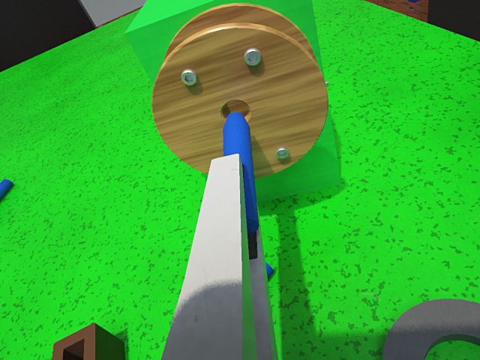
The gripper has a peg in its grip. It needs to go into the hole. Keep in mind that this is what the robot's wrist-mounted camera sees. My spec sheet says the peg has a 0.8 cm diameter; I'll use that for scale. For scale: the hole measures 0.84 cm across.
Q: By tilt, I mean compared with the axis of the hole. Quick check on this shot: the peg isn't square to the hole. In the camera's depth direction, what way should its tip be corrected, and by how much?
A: Away from the camera, 8°

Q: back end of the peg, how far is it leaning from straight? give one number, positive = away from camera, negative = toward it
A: +8°

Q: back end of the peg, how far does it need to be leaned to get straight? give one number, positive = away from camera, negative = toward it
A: -8°

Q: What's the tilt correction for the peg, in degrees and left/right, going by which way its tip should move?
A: 3° right

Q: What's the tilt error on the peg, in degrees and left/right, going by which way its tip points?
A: 3° left
